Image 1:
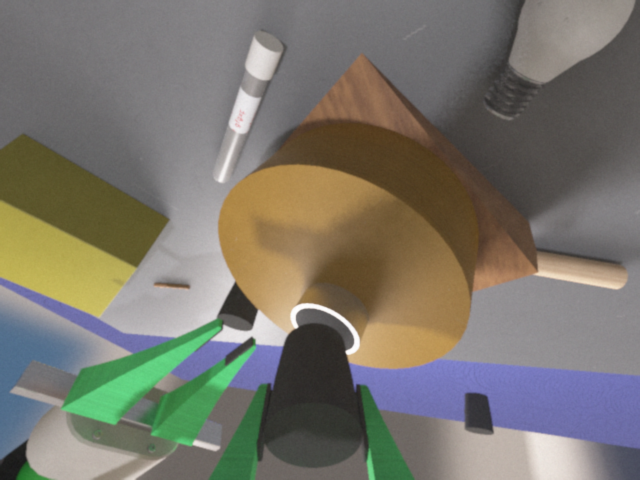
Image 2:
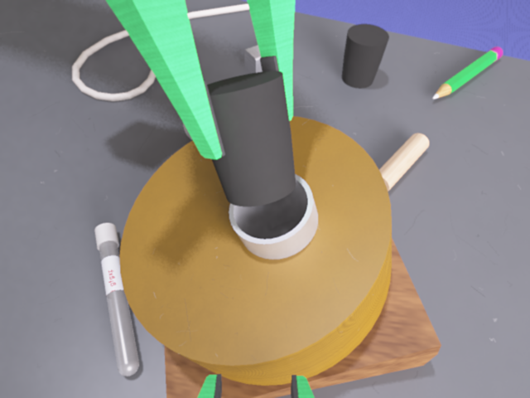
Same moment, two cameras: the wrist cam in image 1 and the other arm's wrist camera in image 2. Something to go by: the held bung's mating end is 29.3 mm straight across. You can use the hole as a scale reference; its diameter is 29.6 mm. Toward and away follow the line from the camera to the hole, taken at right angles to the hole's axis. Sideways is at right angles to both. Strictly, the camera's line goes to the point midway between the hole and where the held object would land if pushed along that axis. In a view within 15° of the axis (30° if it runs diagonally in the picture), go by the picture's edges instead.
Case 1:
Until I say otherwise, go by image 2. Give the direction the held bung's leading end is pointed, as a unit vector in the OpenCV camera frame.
[0.20, 0.89, 0.42]
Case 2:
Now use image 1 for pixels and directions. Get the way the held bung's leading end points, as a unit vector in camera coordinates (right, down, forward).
[-0.01, -0.41, 0.91]
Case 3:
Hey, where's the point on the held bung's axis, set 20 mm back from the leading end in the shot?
[313, 387]
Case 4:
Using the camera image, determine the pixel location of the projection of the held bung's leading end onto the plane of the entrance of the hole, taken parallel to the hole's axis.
[323, 329]
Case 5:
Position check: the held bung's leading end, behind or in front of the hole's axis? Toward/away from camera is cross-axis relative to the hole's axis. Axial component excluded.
In front
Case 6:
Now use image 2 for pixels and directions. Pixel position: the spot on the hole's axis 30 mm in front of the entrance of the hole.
[247, 156]
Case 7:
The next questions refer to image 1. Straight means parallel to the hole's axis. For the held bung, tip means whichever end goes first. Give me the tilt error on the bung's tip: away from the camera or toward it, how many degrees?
Away from the camera, 23°
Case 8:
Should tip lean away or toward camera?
toward
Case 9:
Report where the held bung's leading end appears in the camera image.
[314, 347]
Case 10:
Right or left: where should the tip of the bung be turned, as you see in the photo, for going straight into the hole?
right
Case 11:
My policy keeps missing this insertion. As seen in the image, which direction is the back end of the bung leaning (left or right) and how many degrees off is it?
Right, 19 degrees
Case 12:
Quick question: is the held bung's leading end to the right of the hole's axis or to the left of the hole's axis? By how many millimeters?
Left, 0.3 mm
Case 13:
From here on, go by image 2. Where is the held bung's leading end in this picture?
[261, 189]
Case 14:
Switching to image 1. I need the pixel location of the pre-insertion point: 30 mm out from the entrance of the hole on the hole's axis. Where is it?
[291, 392]
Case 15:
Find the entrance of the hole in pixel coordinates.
[323, 330]
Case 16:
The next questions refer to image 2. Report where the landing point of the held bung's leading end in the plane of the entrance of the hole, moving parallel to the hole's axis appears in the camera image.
[267, 203]
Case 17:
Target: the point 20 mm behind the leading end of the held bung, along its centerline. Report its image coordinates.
[248, 137]
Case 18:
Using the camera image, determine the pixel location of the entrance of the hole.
[270, 205]
